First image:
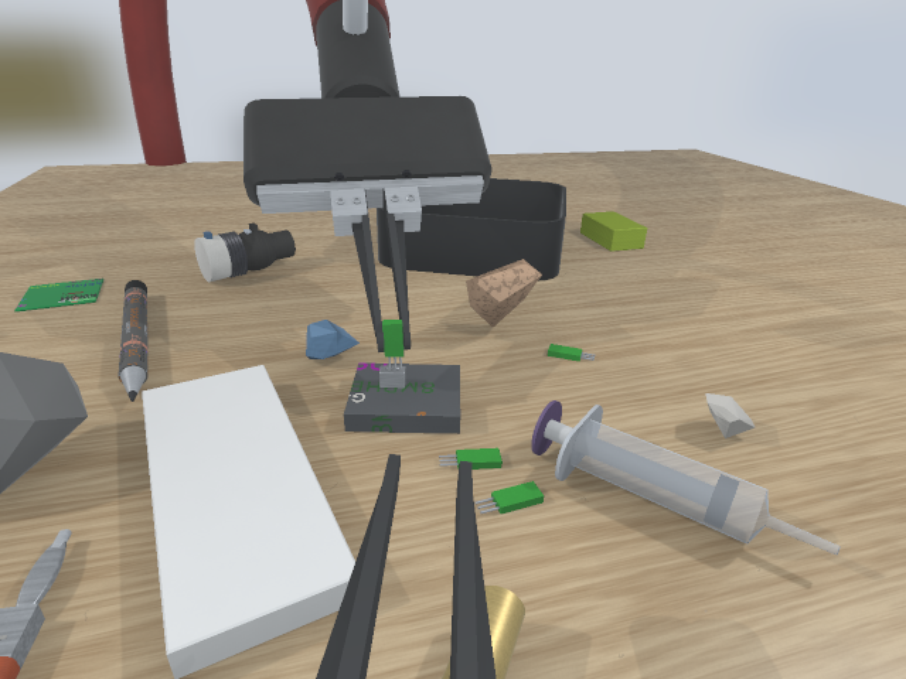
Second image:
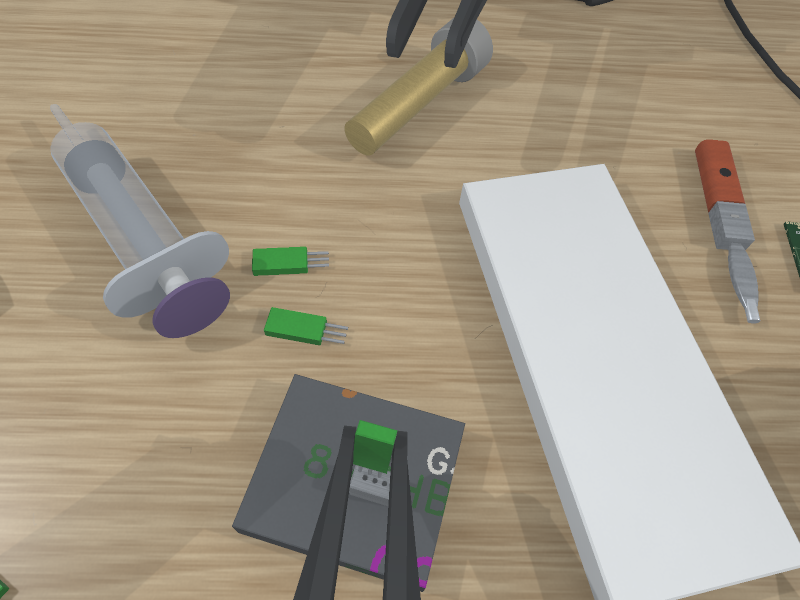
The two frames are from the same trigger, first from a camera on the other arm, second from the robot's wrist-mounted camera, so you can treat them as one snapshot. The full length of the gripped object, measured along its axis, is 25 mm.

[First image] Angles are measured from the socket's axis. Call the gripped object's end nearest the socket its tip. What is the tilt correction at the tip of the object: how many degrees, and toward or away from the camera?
6° toward the camera
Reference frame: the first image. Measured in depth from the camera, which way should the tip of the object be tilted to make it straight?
Toward the camera
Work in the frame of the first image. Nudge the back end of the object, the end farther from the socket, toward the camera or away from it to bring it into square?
Away from it
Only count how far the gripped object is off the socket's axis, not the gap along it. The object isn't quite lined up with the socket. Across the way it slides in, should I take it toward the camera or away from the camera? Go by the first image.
away
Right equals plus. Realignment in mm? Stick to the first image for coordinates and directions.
-1.5 mm
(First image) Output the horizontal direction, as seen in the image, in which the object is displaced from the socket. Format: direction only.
right
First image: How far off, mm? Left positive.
-1.5 mm
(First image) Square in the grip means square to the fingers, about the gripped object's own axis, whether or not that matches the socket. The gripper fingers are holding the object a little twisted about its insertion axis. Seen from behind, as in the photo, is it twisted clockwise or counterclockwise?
Clockwise
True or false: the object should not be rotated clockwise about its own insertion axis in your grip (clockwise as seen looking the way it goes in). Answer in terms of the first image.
True
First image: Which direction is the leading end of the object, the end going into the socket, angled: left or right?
right
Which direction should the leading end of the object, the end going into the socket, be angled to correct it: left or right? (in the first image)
left
